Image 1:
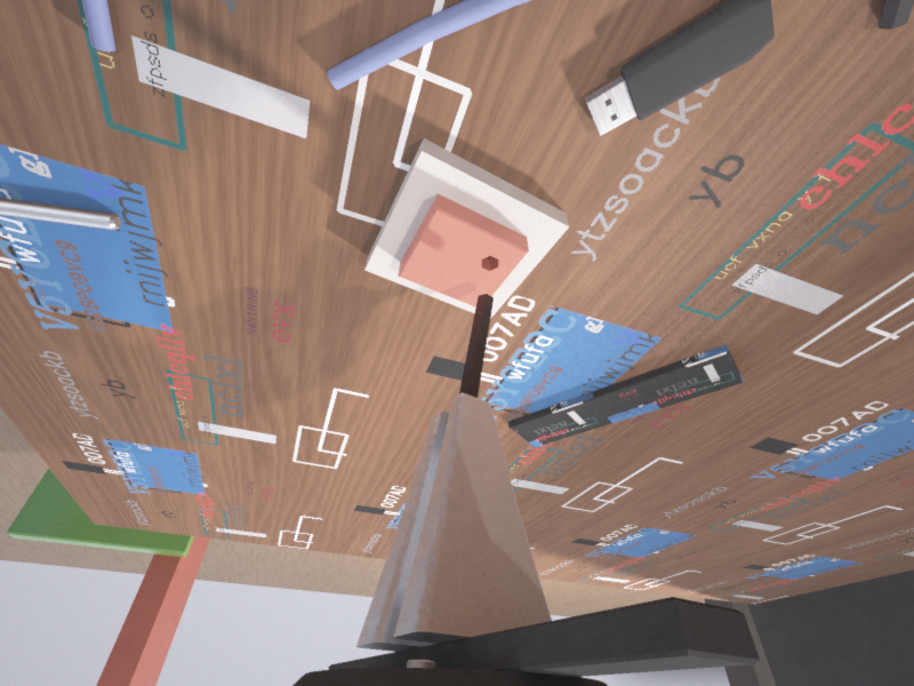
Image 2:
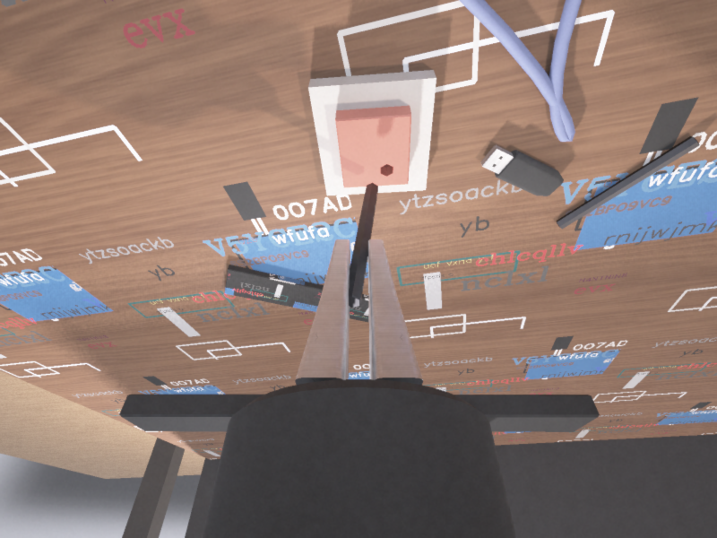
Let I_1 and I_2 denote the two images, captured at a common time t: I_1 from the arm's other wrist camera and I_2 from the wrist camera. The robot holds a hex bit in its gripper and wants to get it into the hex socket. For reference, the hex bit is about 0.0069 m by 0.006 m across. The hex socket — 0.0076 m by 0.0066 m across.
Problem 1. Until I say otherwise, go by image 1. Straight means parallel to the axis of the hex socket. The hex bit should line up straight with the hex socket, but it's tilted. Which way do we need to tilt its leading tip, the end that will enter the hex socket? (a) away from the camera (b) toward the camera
a
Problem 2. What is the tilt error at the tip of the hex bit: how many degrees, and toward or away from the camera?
2° toward the camera
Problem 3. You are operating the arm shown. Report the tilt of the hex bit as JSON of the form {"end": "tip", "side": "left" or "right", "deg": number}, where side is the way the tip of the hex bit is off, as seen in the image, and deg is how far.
{"end": "tip", "side": "right", "deg": 8}
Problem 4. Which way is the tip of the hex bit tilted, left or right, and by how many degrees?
Right, 8 degrees
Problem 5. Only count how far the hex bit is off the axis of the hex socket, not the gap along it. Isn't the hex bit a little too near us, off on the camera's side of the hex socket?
No
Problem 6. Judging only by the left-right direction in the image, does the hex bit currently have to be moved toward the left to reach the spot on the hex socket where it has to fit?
No
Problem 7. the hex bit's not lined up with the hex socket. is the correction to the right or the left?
to the right
